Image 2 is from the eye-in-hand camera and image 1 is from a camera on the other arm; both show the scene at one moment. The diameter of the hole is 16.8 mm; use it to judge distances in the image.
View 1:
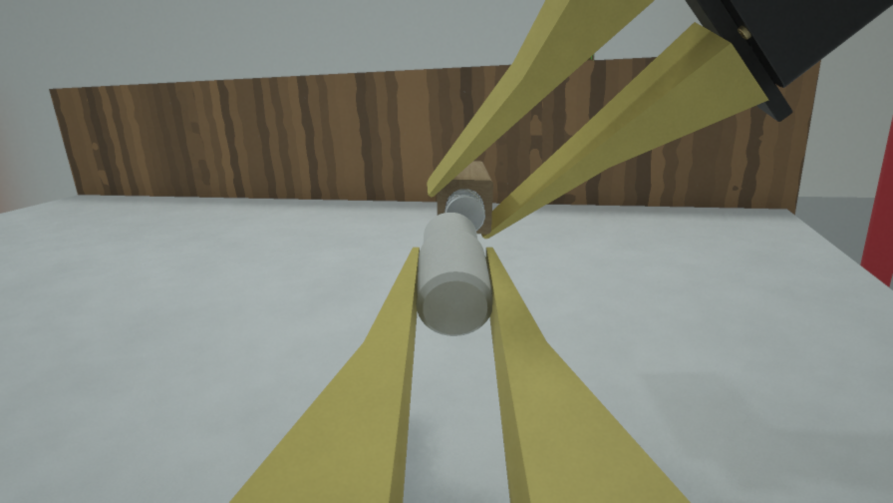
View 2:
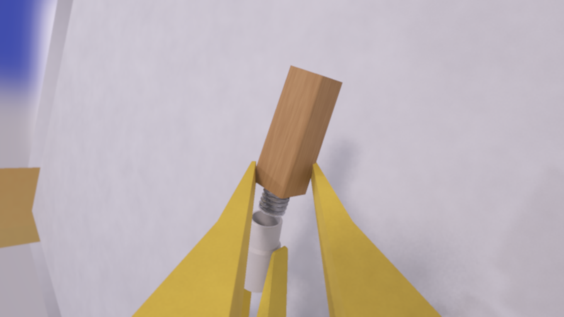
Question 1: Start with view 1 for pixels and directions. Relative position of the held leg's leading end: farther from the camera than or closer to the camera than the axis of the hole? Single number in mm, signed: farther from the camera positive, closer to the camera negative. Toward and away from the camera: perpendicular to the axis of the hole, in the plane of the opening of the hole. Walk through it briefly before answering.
View 1: leading end at (465, 215), hole at (450, 236)
View 2: leading end at (271, 210), hole at (266, 218)
Let g be the gap along the axis, d the offset away from view 1's camera, and s the offset to the right in view 1
s ≈ 6.4 mm
In view 1 it looks 7.5 mm out along the axis: 0.44 g - 0.9 d + 0.03 s = 7.5
In view 2 it looks 4.7 mm out along the axis: 0.85 g + 0.37 d - 0.39 s = 4.7
Solving: g = 9.9 mm, d = -3.3 mm
So: -3.3
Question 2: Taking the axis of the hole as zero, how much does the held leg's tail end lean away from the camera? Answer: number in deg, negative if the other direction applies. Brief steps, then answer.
Leading end at (465, 215)
50 mm back along its center line: (463, 190)
If it were straight, that would be at (459, 172)
The difference has a component of 18.2 px farther from the camera
At about 2.0 px/mm, that's 18.2 / 2.0 = 9.1 mm
Its tail end leans asin(9.1 / 50) = 10° that way, so its leading end points closer to the camera
So: 10
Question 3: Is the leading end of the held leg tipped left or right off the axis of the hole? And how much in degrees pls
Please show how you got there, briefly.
Leading end at (465, 215)
50 mm back along its center line: (463, 190)
If it were straight, that would be at (459, 172)
The difference has a component of 3.1 px right
At about 2.12 px/mm, that's 3.1 / 2.12 = 1.5 mm
Its tail end leans asin(1.5 / 50) = 2° that way, so its leading end points left
So: Left, 2 deg
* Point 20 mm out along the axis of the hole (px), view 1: (448, 214)
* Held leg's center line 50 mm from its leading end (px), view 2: (299, 125)
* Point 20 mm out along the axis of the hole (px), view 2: (270, 188)
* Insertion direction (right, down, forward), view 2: [-0.15, 0.92, 0.37]
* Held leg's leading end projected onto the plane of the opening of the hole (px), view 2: (268, 225)
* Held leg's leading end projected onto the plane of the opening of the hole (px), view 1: (466, 226)
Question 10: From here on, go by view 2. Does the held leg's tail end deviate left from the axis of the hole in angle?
No
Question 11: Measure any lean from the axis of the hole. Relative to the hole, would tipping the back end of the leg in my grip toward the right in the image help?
No
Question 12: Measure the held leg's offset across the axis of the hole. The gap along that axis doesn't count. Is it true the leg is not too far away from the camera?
Yes
